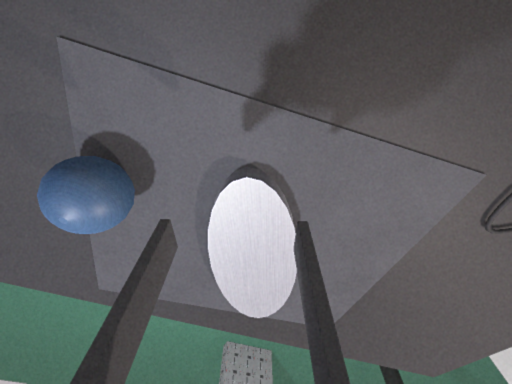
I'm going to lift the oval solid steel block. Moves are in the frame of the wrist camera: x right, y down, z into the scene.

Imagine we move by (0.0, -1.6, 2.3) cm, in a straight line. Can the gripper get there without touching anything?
Yes.

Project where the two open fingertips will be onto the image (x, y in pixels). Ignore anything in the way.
(191, 196) and (288, 197)

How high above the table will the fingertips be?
5.6 cm

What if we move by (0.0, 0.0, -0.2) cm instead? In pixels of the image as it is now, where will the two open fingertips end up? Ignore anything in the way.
(173, 234) and (295, 236)
